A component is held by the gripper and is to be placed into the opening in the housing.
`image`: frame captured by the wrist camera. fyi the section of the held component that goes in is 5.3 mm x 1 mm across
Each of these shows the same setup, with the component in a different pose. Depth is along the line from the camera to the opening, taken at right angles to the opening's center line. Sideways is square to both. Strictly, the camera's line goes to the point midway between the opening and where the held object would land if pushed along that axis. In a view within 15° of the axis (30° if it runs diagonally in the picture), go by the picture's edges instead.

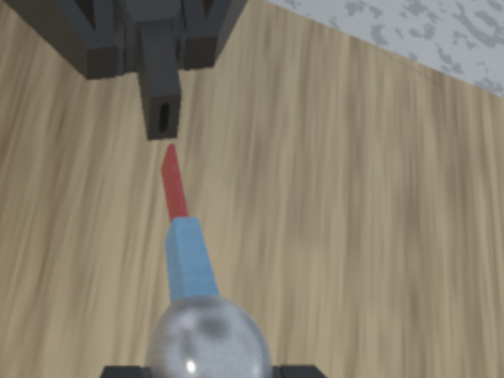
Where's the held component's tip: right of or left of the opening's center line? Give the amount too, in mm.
left, 0.3 mm
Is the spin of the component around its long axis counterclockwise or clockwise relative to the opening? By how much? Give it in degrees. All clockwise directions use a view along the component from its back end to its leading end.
clockwise, 8°
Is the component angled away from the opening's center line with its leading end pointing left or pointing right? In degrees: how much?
left, 1°
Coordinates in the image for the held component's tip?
(167, 157)
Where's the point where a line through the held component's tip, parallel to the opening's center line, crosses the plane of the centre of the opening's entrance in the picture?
(163, 128)

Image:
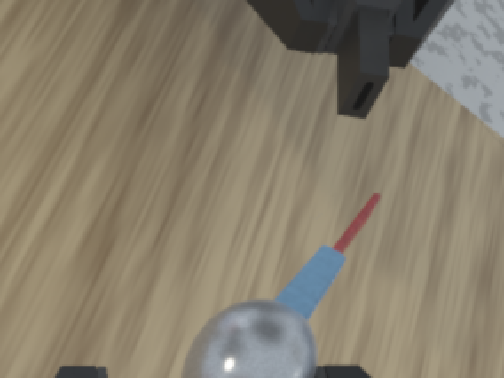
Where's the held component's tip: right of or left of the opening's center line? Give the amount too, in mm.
right, 0.6 mm
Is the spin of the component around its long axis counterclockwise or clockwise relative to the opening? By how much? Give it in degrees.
counterclockwise, 2°
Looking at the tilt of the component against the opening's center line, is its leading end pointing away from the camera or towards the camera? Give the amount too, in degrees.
away, 13°
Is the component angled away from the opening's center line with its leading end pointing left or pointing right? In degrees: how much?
right, 25°
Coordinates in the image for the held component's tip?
(370, 206)
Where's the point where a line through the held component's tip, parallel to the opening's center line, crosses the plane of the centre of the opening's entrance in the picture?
(367, 82)

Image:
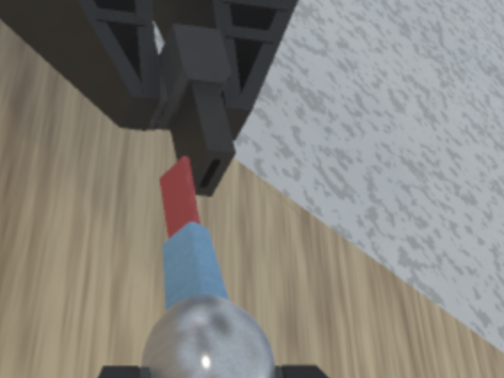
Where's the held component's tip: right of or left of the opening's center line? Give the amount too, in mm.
left, 4.3 mm
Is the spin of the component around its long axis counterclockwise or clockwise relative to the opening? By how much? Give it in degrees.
clockwise, 21°
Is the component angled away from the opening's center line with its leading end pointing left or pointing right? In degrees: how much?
right, 2°
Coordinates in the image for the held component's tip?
(173, 168)
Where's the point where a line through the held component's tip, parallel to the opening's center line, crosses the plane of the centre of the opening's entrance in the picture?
(173, 167)

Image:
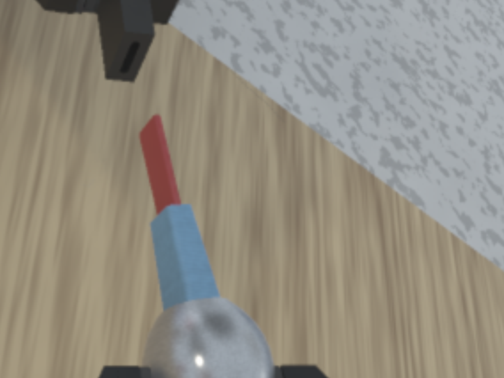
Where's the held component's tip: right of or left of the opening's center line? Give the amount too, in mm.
right, 1.2 mm
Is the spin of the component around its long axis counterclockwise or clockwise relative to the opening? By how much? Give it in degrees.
clockwise, 1°
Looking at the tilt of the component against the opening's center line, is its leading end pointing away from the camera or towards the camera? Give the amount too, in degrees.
towards, 16°
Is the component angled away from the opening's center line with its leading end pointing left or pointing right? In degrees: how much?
left, 4°
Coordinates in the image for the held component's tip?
(149, 124)
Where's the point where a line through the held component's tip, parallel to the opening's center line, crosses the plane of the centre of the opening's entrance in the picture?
(138, 50)

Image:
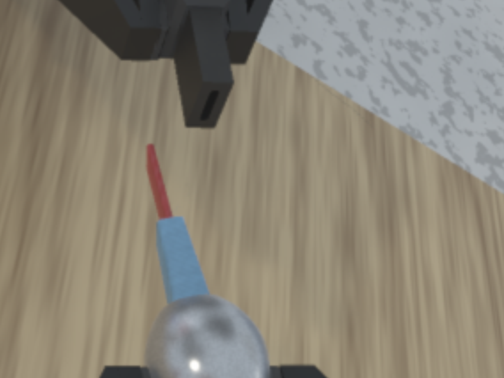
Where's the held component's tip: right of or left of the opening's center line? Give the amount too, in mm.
left, 8.3 mm
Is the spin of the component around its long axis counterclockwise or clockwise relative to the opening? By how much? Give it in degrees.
counterclockwise, 13°
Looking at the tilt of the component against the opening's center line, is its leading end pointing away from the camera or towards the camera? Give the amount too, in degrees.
towards, 2°
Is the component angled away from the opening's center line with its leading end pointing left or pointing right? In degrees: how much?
left, 5°
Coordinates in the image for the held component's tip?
(149, 156)
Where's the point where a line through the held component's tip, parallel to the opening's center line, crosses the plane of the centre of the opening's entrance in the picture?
(145, 126)
